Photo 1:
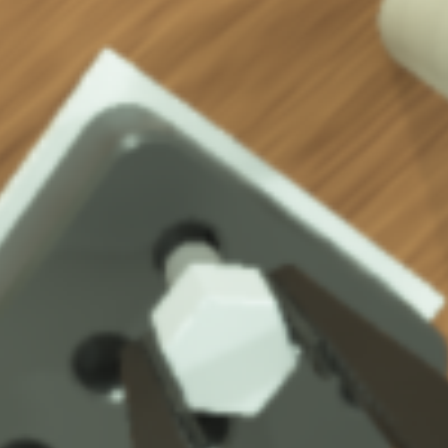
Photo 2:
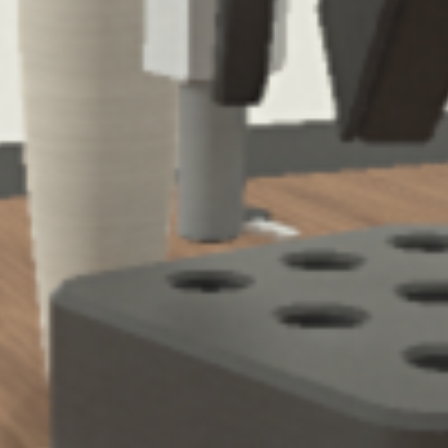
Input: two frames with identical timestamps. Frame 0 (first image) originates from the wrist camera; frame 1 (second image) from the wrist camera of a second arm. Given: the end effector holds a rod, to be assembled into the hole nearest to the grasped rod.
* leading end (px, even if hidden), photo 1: (193, 269)
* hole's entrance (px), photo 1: (190, 256)
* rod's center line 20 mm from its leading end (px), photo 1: (211, 309)
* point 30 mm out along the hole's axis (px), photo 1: (228, 311)
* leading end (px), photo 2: (209, 235)
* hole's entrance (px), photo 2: (208, 280)
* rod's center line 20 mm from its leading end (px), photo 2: (213, 100)
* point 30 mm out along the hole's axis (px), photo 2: (213, 78)
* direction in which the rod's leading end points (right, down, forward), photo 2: [0.04, 0.92, 0.39]
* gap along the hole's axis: 0.007 m
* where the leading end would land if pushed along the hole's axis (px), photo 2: (208, 282)
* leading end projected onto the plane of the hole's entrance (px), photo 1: (185, 257)

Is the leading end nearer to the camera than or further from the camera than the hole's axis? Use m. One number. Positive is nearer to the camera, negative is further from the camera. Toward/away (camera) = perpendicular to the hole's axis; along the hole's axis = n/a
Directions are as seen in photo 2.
0.001
